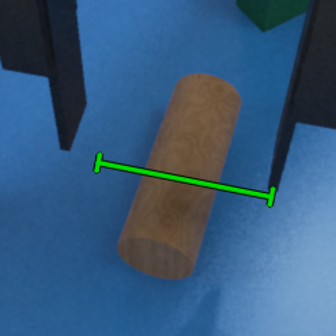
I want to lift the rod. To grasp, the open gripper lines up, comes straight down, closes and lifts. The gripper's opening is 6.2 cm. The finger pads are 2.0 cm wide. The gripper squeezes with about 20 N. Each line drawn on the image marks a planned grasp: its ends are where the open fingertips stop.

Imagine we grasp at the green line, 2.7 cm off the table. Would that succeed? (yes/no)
no
